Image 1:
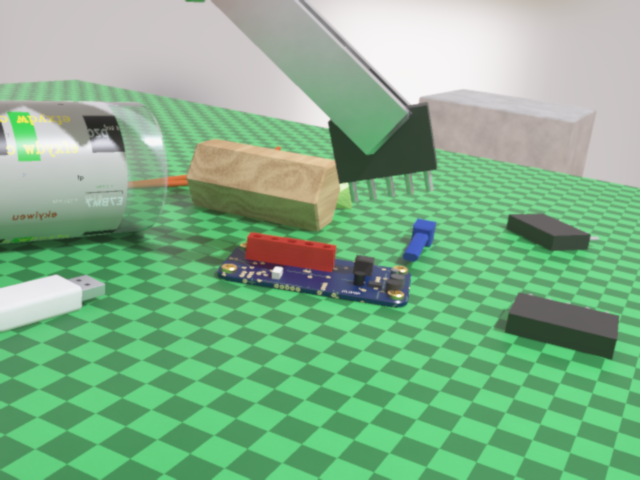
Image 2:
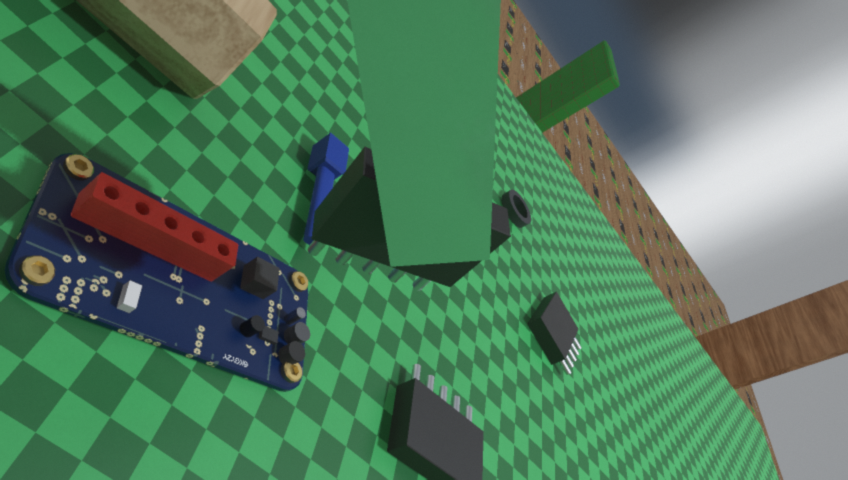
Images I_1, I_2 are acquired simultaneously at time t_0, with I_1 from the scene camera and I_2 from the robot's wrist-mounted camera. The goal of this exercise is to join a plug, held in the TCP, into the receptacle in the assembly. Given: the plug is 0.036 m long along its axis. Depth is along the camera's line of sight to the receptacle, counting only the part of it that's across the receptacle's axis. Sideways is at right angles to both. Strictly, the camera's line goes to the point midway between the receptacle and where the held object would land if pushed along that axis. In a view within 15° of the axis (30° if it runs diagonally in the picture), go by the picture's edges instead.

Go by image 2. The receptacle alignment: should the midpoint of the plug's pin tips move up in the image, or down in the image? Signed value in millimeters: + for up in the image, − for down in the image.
39
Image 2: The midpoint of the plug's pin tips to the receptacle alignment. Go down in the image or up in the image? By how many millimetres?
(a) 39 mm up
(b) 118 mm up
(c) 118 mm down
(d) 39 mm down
a
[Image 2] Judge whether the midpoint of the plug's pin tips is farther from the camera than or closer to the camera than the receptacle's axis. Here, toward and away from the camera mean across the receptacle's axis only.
Farther
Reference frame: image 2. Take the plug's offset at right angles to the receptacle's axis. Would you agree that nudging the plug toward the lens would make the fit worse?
No
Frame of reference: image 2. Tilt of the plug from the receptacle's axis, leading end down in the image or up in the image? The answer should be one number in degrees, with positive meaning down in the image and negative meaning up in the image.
13
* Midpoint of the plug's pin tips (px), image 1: (392, 196)
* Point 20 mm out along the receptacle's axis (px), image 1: (296, 198)
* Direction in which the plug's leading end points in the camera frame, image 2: [-0.55, 0.53, 0.64]
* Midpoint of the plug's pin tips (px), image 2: (367, 269)
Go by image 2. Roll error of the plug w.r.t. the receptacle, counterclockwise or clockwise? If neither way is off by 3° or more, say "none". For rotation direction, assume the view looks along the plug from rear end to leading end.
none
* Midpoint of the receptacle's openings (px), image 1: (291, 241)
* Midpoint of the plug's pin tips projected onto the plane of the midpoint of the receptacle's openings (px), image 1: (382, 261)
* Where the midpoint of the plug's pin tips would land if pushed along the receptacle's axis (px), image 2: (295, 310)
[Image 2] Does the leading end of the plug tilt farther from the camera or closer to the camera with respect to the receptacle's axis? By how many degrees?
Farther, 12°
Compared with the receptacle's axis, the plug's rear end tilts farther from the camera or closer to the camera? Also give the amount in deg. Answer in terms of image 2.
Closer, 12°
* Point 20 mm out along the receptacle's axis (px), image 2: (219, 185)
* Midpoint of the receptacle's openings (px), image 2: (172, 222)
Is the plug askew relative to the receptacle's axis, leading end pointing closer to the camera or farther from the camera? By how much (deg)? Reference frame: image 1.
0°
